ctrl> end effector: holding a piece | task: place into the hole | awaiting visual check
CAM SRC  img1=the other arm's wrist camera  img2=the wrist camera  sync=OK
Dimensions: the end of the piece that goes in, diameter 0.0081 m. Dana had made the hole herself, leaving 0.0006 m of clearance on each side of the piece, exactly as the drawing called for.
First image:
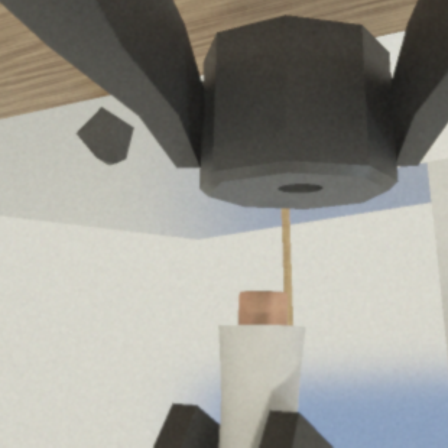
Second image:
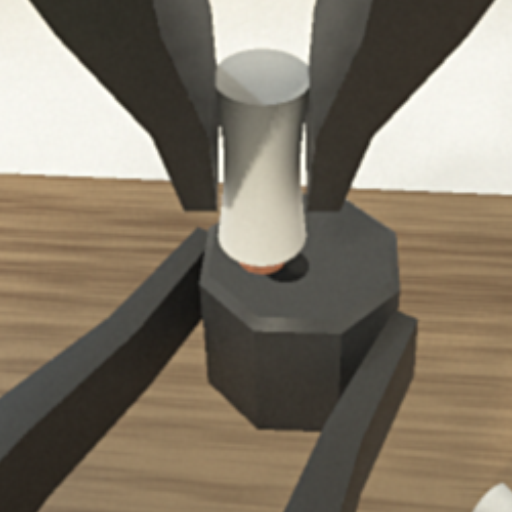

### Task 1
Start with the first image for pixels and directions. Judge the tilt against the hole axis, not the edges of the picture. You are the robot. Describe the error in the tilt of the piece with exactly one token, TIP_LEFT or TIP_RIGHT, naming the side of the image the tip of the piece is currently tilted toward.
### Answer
TIP_RIGHT
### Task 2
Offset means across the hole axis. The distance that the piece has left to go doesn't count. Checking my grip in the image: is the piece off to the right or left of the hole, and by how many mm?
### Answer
Left, 7 mm
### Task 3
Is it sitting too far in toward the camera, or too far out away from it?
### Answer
Too far in toward the camera
